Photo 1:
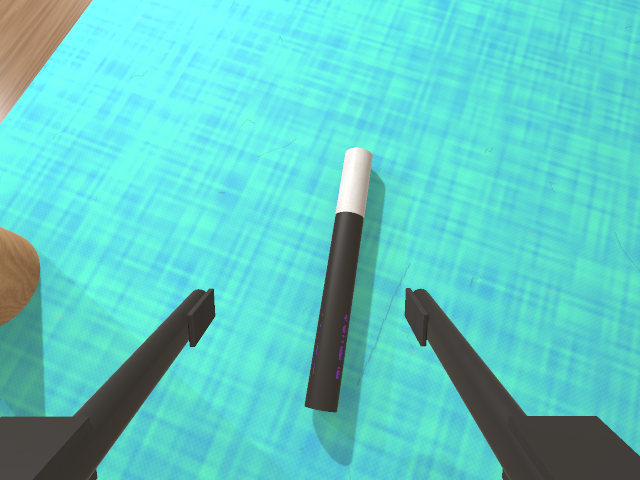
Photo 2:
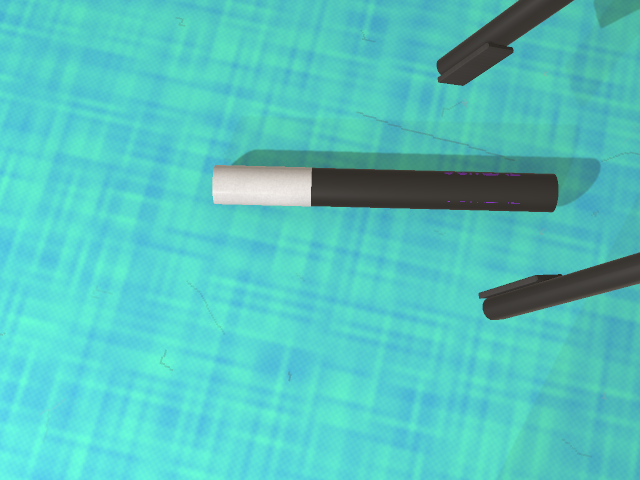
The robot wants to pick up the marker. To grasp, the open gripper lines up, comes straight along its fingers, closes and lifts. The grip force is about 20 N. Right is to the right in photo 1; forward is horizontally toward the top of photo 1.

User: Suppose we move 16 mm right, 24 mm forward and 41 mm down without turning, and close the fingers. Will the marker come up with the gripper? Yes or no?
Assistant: Yes

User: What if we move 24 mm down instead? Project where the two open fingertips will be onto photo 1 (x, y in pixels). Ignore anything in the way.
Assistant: [228, 310] and [394, 310]

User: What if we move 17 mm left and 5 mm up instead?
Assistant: [169, 300] and [365, 300]
